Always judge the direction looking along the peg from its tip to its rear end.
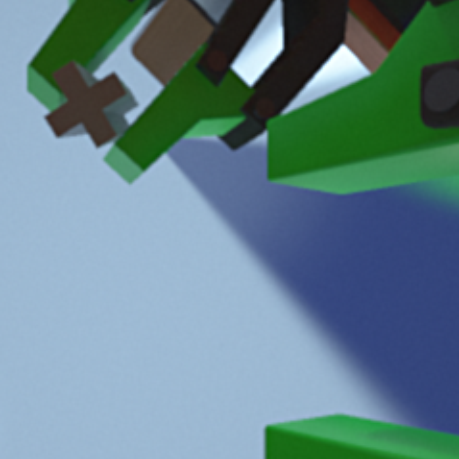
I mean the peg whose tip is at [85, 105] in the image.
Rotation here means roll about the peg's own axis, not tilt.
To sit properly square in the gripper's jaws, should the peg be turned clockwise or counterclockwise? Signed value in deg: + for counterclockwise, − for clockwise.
17
